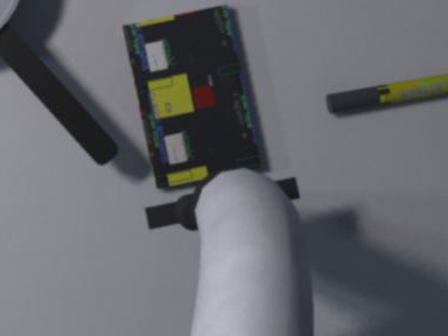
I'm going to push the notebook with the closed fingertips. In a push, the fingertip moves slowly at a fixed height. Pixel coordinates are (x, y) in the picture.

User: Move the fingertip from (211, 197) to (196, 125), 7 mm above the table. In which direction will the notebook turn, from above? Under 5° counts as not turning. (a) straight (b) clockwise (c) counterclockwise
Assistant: a
